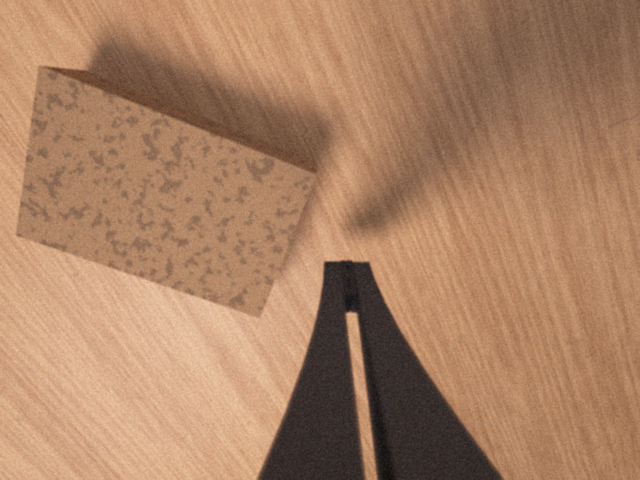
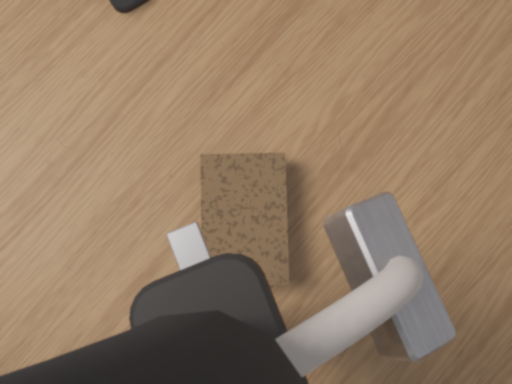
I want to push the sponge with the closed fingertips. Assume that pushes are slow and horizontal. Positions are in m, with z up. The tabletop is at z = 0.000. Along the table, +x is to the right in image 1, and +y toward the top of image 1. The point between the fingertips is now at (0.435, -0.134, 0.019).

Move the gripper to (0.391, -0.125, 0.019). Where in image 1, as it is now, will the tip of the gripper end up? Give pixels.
(234, 247)

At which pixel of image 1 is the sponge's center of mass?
(174, 197)

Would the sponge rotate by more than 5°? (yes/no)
yes

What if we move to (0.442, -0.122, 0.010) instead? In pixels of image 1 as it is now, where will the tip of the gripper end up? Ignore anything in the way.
(361, 232)

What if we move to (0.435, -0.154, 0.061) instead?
(352, 379)

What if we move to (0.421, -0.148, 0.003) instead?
(310, 283)

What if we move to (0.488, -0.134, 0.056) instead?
(521, 317)
